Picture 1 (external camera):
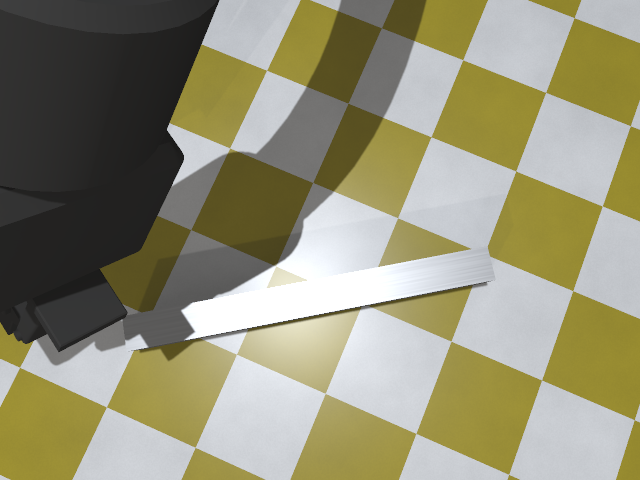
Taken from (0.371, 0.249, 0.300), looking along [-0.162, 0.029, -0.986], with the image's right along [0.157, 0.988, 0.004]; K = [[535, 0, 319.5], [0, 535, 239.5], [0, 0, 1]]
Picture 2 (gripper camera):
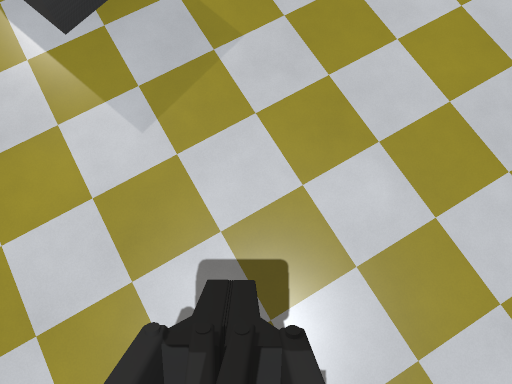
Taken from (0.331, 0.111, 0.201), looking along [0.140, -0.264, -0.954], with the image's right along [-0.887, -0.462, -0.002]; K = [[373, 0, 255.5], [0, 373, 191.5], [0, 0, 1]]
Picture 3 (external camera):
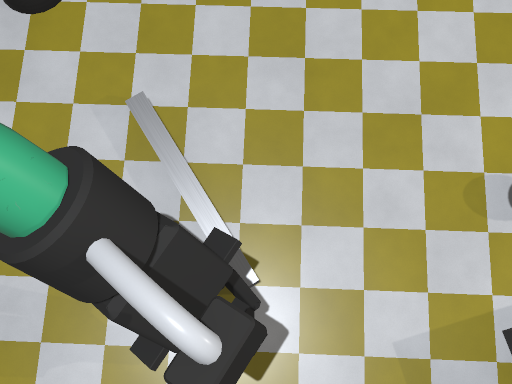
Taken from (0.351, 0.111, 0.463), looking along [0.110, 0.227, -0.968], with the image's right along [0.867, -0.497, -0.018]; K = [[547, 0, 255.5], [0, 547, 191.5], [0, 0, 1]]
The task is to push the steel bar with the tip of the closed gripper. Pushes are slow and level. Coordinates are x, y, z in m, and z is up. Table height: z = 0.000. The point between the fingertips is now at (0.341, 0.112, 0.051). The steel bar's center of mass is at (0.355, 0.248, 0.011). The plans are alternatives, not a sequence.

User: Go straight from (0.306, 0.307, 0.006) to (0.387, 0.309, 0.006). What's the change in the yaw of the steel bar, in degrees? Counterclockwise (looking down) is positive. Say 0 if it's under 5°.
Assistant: -26

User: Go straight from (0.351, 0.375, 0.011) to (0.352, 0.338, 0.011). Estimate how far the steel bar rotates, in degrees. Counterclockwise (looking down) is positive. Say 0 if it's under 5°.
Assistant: 0

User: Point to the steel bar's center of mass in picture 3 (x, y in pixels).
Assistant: (190, 189)

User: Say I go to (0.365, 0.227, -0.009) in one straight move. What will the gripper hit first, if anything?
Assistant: The steel bar
